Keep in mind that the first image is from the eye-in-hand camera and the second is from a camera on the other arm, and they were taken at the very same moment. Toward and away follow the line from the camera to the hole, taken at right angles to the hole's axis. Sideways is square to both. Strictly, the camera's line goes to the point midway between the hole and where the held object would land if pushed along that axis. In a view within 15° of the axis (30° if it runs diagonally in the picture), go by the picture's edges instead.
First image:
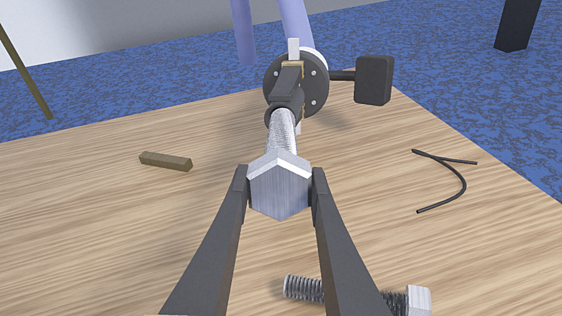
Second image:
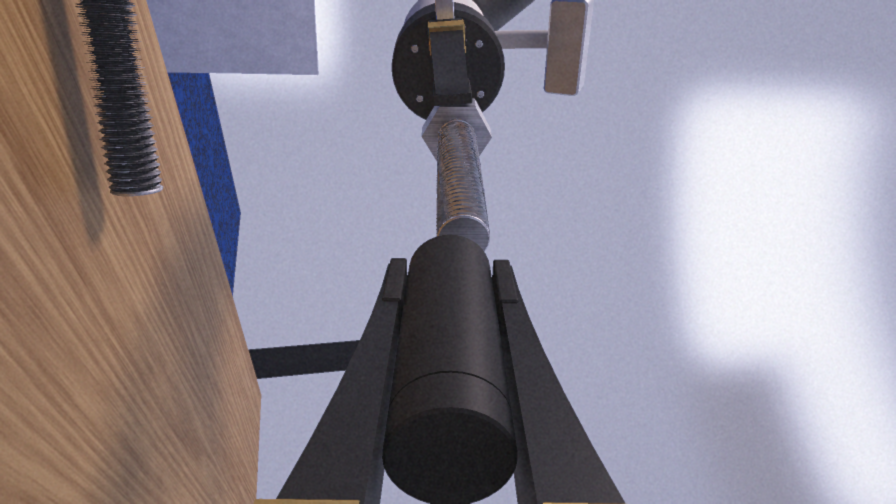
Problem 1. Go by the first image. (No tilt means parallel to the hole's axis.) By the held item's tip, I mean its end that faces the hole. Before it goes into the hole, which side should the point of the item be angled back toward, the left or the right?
It should be angled back toward the right.

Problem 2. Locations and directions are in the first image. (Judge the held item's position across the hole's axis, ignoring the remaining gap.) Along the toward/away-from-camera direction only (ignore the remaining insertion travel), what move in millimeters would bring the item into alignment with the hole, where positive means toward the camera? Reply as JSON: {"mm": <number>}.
{"mm": -6.5}

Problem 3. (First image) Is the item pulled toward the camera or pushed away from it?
pulled

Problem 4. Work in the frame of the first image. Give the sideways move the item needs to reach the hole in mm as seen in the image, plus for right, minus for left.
-1.8 mm
